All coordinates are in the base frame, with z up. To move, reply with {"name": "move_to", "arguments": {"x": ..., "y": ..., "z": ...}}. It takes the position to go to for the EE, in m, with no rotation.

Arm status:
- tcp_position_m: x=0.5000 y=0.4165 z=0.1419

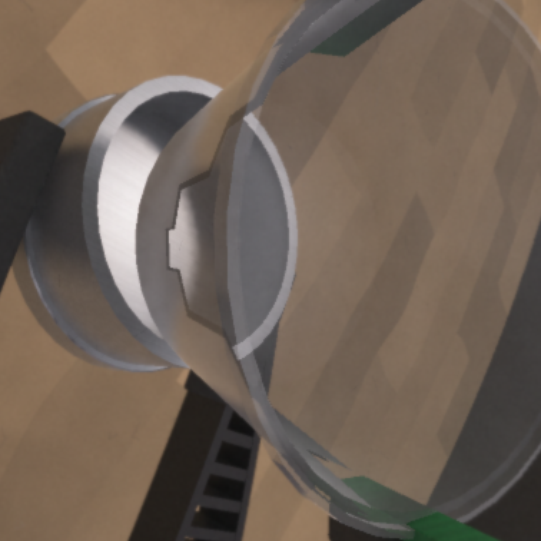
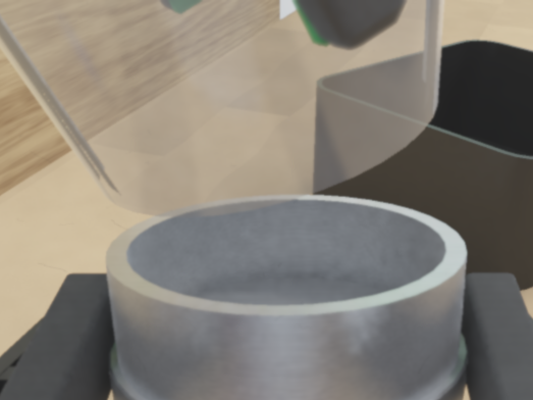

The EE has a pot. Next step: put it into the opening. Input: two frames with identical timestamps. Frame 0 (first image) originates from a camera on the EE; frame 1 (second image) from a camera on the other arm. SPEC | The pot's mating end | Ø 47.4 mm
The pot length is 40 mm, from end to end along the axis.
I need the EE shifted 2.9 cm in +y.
{"name": "move_to", "arguments": {"x": 0.5000, "y": 0.4455, "z": 0.1419}}
